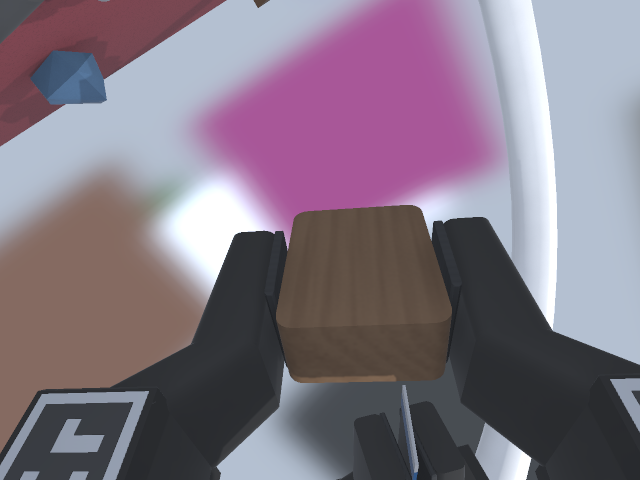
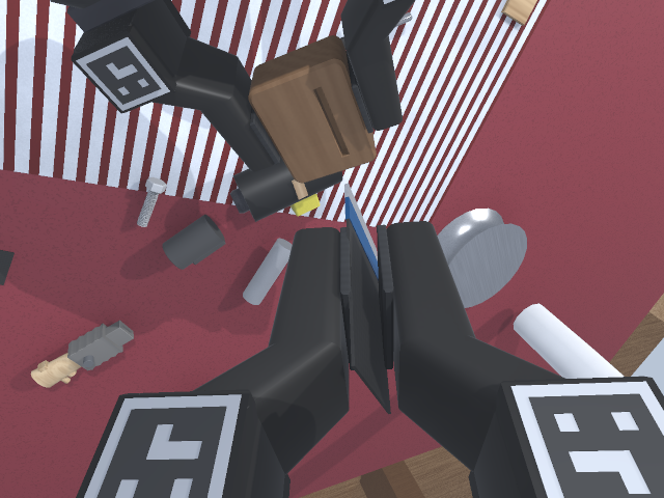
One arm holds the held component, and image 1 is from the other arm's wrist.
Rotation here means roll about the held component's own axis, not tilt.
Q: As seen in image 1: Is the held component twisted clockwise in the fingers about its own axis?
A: yes

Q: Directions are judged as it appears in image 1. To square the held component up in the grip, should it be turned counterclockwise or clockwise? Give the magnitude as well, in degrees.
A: 14° counterclockwise

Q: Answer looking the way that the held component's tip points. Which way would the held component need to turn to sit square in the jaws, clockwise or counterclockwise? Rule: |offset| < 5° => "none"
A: clockwise
